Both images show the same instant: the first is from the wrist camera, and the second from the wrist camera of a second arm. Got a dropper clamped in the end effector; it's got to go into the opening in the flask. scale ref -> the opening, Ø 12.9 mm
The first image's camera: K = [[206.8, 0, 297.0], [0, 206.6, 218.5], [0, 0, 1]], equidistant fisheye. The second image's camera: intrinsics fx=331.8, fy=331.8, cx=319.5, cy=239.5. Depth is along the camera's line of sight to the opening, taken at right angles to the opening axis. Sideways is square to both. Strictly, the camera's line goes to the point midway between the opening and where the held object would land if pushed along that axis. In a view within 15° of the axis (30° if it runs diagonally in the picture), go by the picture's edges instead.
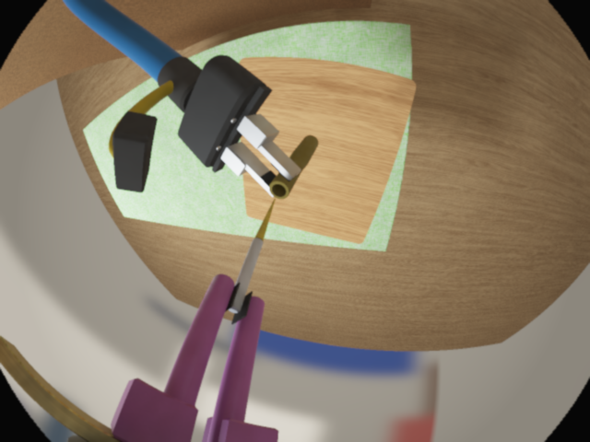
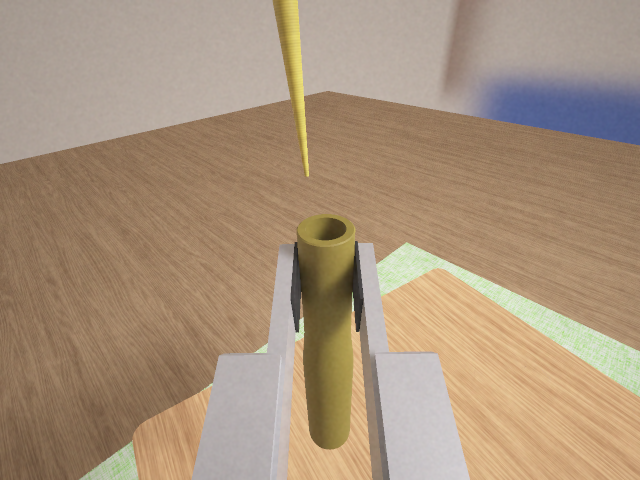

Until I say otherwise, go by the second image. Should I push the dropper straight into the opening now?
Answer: No. Swing the dropper's back end 4.1° to the right and 5.7° nearer to the camera, pivoting on its leading end. Move the dropper 0.50 cm to the right. Then guide it straight in.
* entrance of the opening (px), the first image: [278, 190]
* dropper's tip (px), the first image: [274, 199]
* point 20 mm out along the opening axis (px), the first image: [270, 204]
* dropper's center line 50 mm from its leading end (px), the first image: [255, 247]
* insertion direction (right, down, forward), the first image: [0.27, -0.63, 0.73]
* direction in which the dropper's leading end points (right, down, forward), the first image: [0.14, -0.64, 0.75]
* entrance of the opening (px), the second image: [325, 228]
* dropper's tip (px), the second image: [306, 175]
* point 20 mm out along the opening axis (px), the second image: [324, 167]
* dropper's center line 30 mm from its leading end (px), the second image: [291, 53]
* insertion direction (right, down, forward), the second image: [0.03, 0.82, 0.58]
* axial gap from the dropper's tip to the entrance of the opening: 1.76 cm
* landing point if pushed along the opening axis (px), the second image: [309, 228]
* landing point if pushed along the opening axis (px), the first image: [282, 187]
